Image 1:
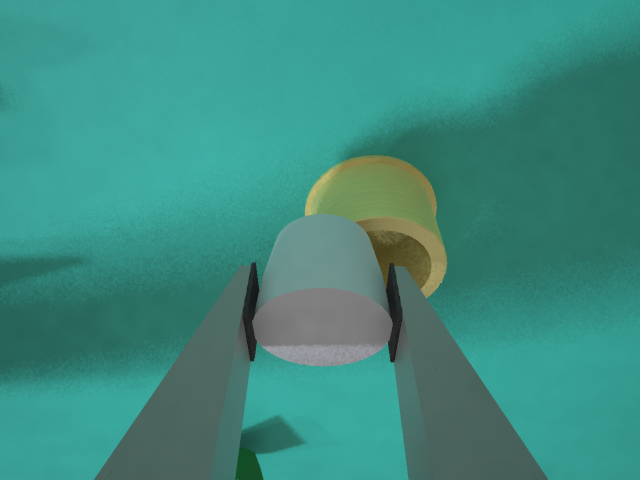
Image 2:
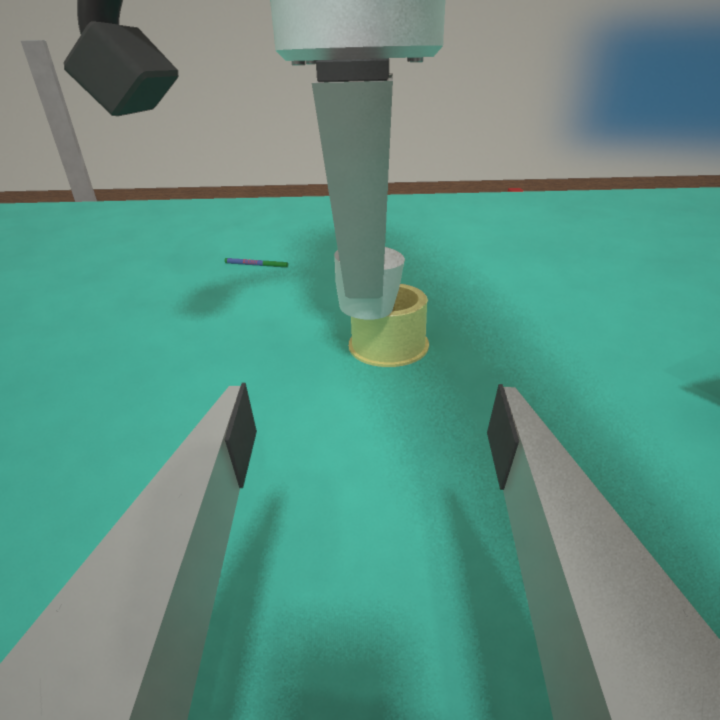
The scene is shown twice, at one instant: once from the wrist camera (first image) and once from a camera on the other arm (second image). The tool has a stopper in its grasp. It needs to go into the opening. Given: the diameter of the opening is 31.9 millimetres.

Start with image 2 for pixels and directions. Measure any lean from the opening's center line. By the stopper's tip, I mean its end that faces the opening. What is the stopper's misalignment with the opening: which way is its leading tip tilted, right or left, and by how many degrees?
Left, 5 degrees

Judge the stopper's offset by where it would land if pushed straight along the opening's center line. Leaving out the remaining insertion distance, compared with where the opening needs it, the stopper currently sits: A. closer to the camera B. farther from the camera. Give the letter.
A

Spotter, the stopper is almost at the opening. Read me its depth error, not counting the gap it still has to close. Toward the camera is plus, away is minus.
+15.9 mm

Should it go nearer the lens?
No

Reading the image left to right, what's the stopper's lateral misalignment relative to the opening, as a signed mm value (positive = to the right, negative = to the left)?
-11.7 mm

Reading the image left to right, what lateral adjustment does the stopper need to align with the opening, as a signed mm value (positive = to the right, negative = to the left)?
+11.7 mm

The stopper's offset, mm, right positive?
-11.7 mm
